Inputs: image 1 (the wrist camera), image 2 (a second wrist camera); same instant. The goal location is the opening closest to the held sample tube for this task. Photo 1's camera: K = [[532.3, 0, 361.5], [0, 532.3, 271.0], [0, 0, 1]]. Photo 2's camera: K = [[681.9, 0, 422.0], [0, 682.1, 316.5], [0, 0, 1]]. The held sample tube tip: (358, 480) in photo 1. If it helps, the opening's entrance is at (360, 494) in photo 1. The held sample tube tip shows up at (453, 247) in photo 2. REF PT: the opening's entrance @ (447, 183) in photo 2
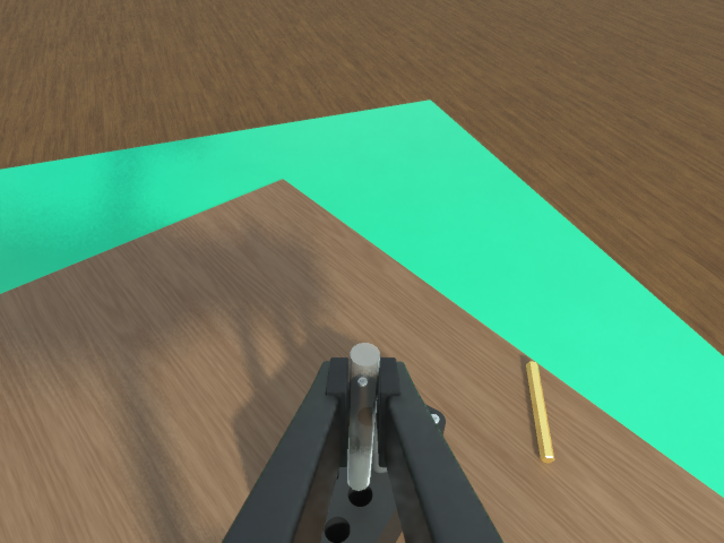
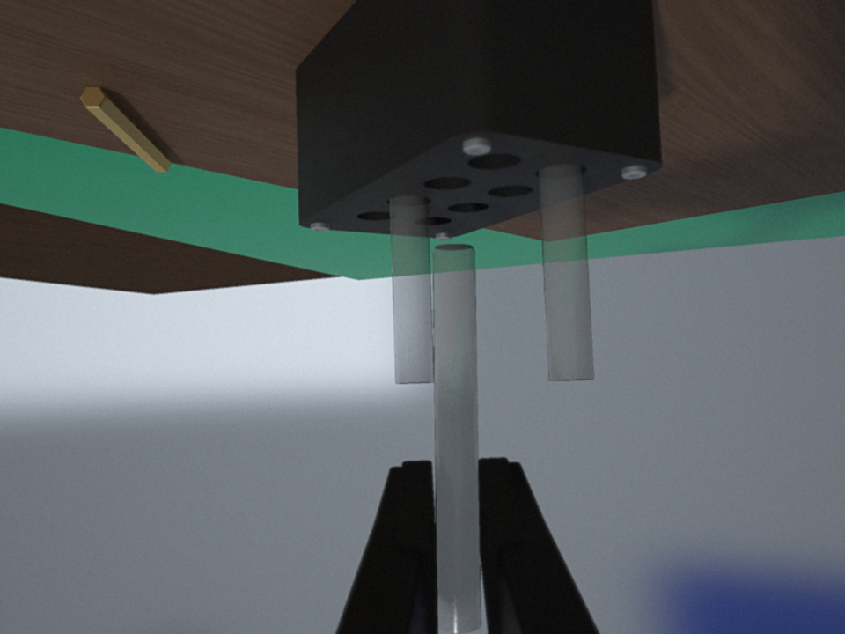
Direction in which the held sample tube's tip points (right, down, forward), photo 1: [-0.03, 0.75, 0.66]
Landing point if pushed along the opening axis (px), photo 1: (358, 497)

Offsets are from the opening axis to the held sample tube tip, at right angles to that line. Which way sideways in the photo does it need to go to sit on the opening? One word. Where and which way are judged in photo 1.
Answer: right

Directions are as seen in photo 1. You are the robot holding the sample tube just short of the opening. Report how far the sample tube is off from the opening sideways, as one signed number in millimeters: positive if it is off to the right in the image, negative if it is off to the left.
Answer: -0.8 mm

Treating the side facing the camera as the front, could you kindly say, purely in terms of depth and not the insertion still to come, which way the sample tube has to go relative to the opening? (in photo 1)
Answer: Toward the back

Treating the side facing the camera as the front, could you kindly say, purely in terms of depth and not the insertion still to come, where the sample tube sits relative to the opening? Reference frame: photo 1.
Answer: In front of it
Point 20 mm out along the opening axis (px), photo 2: (451, 280)
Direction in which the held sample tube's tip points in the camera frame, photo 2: [-0.01, -1.00, 0.07]
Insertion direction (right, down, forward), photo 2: [-0.03, -1.00, 0.07]
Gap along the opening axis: 13.4 mm
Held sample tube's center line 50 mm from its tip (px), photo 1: (362, 403)

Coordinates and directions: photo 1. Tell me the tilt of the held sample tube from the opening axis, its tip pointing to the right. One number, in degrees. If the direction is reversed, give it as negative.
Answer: -1
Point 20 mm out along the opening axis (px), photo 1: (360, 469)
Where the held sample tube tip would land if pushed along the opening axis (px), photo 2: (451, 181)
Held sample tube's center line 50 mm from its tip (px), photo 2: (457, 498)

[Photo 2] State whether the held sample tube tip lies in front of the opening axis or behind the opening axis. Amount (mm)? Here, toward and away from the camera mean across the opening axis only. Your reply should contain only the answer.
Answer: In front, 1.1 mm
